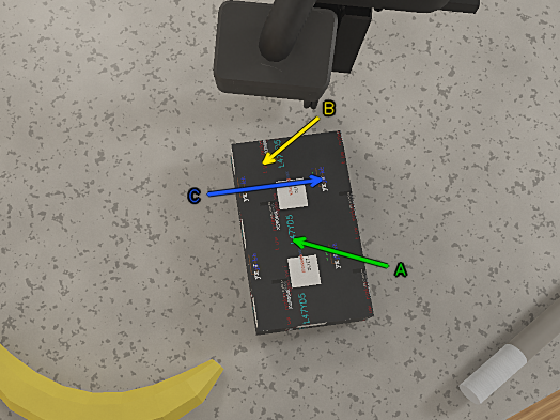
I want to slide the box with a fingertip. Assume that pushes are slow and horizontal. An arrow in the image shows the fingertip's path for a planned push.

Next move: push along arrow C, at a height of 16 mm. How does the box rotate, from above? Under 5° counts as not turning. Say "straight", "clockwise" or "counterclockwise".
clockwise
